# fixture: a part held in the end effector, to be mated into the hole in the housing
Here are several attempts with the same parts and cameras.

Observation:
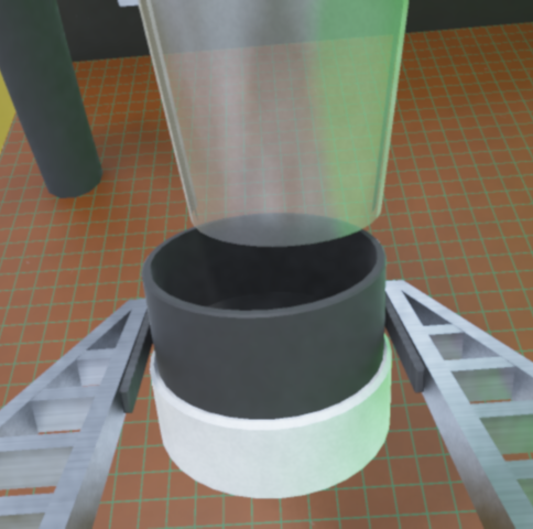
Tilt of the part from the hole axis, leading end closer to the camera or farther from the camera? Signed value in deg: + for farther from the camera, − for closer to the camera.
0
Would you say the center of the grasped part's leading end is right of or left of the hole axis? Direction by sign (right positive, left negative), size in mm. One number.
+5
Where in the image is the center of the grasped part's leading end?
(285,208)
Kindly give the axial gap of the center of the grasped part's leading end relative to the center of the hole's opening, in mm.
5

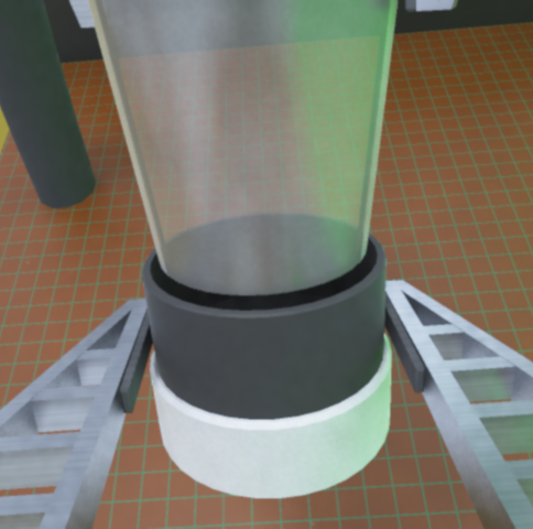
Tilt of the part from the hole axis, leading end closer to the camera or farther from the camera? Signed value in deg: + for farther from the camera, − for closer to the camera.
0
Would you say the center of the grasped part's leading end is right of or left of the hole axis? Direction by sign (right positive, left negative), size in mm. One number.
0
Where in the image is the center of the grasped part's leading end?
(262,246)
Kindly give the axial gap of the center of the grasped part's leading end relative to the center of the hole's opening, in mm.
2

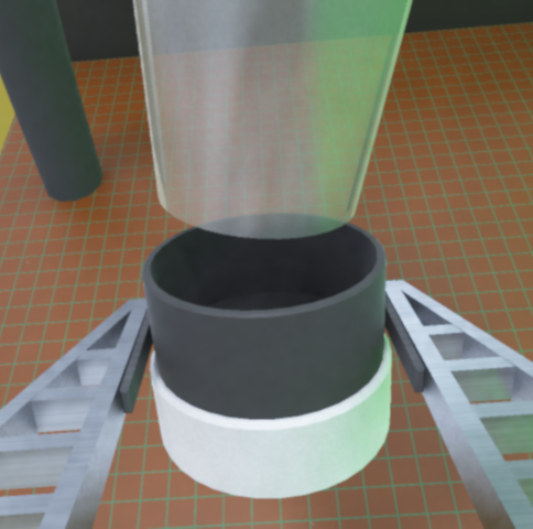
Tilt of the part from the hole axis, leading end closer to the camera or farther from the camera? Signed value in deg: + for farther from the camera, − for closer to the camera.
+3
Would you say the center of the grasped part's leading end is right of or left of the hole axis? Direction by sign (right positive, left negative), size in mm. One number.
0
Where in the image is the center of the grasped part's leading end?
(257,196)
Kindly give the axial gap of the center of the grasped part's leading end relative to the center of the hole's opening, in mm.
9

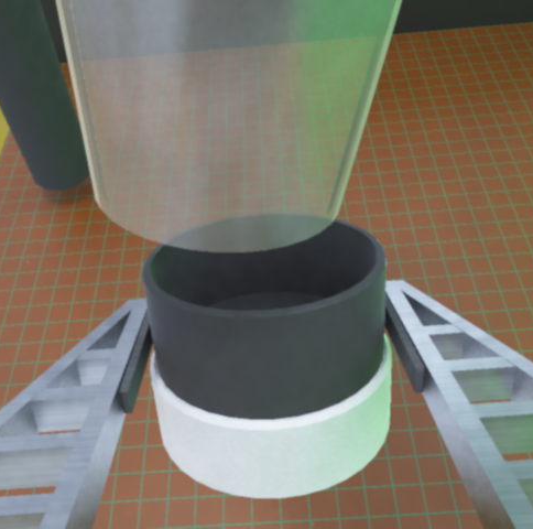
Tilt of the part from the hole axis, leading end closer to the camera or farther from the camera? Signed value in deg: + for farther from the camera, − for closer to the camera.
+9
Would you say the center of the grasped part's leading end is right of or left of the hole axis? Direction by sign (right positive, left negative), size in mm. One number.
-7
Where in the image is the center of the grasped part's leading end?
(219,187)
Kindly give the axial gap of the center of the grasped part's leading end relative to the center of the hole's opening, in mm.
18

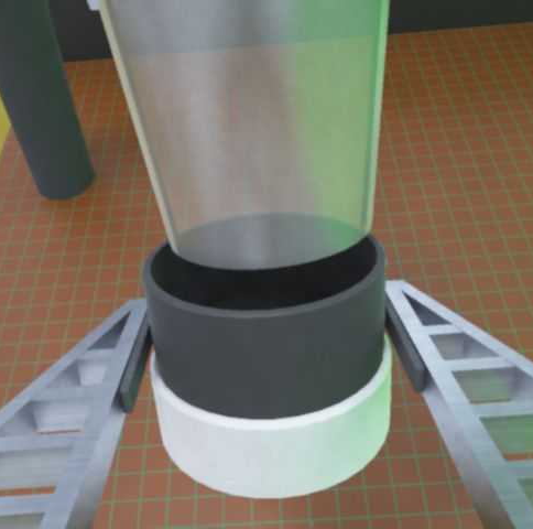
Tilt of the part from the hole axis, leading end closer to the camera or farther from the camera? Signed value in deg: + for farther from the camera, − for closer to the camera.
-1
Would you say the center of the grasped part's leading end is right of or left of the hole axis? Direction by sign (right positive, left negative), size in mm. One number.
+2
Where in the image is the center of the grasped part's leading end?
(270,227)
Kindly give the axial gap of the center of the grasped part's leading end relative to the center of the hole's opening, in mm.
4

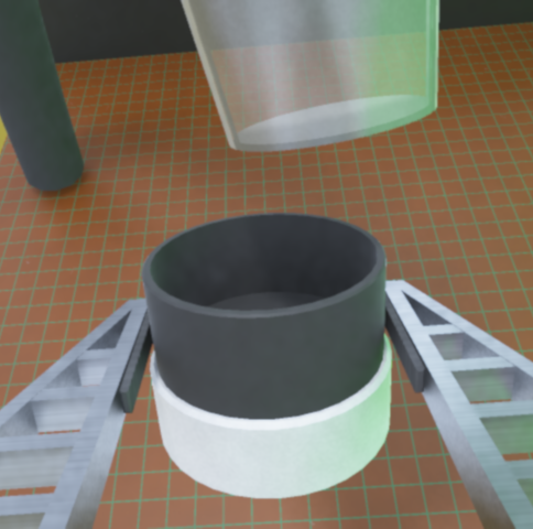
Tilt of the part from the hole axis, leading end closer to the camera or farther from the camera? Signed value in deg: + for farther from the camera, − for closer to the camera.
-3
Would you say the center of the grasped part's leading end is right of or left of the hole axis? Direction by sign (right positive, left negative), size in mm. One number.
+14
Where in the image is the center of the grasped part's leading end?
(330,122)
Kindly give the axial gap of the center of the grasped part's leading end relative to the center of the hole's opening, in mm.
22

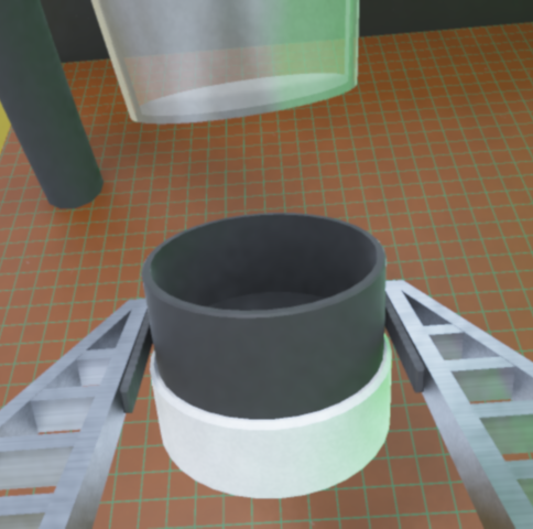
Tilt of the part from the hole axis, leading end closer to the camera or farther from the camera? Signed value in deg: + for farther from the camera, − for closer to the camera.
-2
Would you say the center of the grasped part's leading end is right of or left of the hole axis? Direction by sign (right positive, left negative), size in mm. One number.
-2
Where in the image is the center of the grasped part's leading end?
(243,98)
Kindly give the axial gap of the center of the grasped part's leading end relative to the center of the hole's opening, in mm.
29

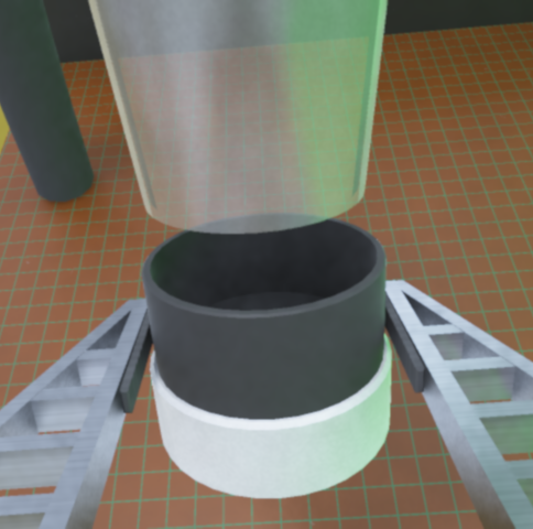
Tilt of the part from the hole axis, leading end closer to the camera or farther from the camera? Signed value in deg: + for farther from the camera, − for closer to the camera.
0
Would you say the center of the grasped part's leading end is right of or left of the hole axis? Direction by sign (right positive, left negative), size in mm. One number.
-1
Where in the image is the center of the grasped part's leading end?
(254,191)
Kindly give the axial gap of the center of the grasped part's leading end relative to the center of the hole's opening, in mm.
13
